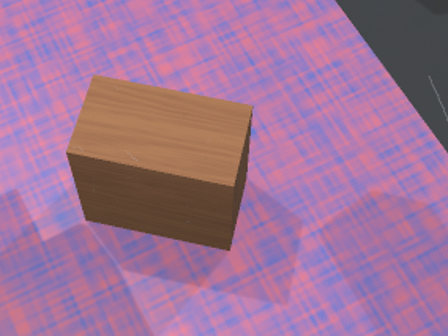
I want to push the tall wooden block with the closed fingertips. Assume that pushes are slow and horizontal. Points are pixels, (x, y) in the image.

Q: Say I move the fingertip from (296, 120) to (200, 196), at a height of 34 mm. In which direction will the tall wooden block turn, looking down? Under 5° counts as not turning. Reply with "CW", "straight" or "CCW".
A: CW
